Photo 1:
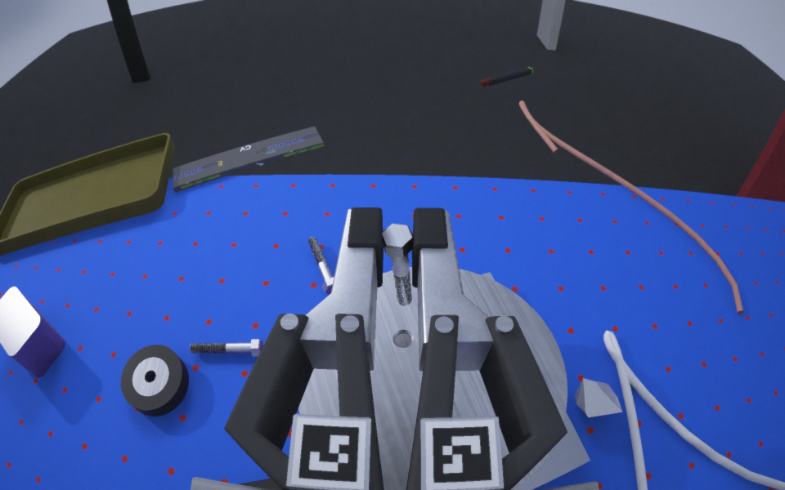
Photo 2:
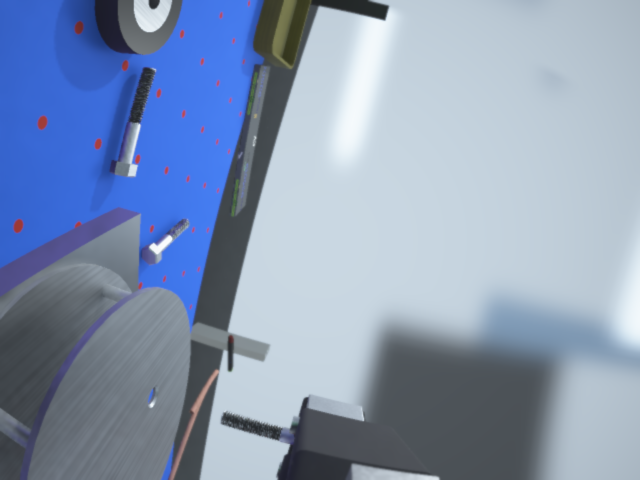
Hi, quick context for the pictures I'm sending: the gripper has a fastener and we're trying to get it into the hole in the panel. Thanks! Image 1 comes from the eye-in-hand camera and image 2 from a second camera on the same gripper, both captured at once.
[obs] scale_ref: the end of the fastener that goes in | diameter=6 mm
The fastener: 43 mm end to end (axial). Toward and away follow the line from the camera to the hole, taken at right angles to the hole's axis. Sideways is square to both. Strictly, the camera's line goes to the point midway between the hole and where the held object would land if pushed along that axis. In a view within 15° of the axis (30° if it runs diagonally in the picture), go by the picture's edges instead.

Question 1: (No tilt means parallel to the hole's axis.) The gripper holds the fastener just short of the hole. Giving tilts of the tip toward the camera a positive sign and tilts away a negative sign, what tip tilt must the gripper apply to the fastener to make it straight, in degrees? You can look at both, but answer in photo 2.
+8°
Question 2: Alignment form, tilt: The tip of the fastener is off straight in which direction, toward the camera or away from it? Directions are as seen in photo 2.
The tip is off straight by 8° away from the camera.
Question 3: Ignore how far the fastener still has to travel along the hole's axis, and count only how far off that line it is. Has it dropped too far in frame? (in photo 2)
No
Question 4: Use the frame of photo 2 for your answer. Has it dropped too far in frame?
No
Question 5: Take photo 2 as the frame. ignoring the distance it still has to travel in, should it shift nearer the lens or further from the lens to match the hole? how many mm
nearer the lens, 2.5 mm
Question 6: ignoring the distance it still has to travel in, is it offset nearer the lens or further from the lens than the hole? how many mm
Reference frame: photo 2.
further from the lens, 2.5 mm
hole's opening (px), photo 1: [403, 338]
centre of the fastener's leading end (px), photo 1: [404, 299]
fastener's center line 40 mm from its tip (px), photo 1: [397, 240]
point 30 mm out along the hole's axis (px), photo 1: [404, 301]
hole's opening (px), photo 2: [153, 396]
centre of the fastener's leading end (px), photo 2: [223, 417]
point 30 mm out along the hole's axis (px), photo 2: [228, 423]
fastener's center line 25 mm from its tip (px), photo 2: [288, 436]
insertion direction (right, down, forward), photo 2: [-0.97, -0.25, 0.01]
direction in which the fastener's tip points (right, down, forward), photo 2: [-0.97, -0.19, 0.13]
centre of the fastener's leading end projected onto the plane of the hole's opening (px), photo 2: [156, 393]
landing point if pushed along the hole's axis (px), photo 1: [403, 332]
